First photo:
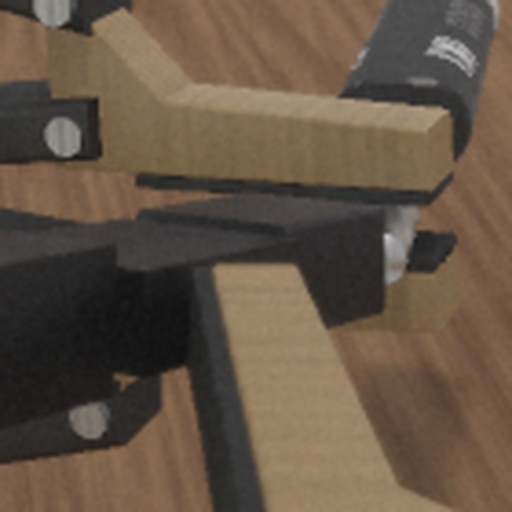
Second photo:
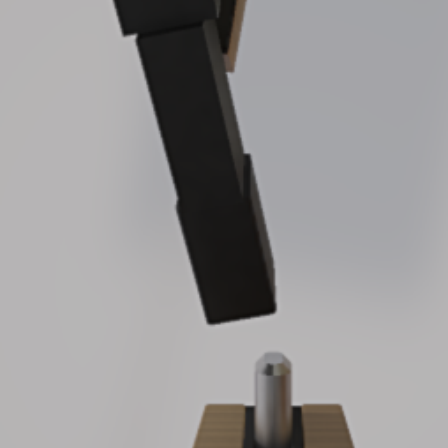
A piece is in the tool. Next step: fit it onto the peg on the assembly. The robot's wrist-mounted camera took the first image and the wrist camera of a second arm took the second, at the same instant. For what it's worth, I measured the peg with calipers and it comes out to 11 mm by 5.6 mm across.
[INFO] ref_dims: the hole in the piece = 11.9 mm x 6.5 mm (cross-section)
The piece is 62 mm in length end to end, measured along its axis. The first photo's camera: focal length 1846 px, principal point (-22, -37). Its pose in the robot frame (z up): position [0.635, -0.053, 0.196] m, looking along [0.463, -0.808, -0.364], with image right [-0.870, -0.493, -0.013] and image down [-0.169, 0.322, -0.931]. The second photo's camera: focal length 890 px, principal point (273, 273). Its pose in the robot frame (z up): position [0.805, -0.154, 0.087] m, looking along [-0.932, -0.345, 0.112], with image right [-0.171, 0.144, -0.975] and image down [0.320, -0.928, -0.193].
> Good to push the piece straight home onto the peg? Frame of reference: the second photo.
No. Tilt the piece's rear end 11 deg to the right and 22 deg away from the viewer, pivoting on its leading end. Shift the piece 4.6 mm to the right and 1.9 mm away from the viewer. Then guide it straight on.
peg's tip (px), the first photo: (349, 262)
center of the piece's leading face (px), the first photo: (313, 251)
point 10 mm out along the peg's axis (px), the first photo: (337, 296)
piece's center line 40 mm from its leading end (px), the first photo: (58, 306)
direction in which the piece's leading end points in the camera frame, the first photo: [0.64, 0.01, 0.77]
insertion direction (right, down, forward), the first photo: [0.31, -0.18, 0.93]
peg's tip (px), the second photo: (273, 357)
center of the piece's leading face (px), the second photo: (242, 293)
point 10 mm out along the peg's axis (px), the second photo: (273, 292)
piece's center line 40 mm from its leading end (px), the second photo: (177, 25)
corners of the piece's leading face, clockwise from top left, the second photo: (210, 273), (274, 262), (277, 315), (206, 327)
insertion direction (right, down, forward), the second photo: [0.00, 0.99, 0.13]
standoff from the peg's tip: 10.2 mm
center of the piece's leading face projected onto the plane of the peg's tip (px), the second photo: (242, 360)
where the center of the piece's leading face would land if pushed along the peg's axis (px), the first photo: (327, 218)
